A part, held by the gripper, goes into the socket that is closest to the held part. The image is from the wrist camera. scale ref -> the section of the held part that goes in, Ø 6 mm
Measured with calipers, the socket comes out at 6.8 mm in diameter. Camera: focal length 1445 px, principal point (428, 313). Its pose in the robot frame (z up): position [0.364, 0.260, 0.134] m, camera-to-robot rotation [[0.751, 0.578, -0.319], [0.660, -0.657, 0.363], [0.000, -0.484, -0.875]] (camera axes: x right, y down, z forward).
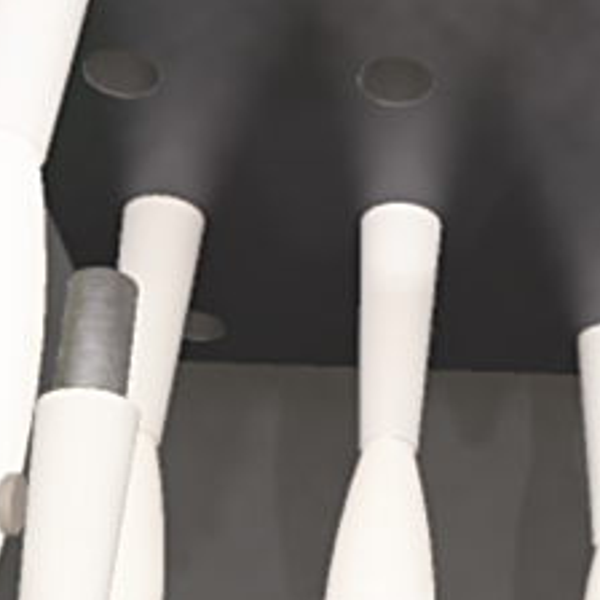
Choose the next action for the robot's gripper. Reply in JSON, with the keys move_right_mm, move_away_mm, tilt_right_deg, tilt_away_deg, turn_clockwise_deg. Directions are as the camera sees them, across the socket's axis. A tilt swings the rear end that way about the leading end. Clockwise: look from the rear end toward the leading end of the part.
{"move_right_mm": -1.6, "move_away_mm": -0.3, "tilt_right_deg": -2, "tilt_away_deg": 1, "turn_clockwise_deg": 0}
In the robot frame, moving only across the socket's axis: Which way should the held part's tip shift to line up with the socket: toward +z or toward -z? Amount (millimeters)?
+z, 1 mm
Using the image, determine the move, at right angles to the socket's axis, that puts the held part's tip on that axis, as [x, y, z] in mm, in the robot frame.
[-1.1, -0.9, 0.7]
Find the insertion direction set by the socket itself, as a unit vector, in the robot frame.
[-0.63, 0.78, 0.00]
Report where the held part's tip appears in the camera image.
(104, 284)
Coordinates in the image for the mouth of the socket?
(121, 73)
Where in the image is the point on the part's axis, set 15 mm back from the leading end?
(84, 445)
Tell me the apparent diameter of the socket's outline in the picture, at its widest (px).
75 px
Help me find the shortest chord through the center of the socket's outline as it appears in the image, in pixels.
44 px
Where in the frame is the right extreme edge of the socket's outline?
(158, 81)
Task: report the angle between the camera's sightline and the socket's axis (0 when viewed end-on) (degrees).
53 degrees
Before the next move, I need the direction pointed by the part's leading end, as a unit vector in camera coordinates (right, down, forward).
[0.00, -0.88, 0.48]
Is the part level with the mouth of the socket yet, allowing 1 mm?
No
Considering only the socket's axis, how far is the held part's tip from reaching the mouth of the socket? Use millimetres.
22 mm
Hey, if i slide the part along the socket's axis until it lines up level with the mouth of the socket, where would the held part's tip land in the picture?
(139, 79)
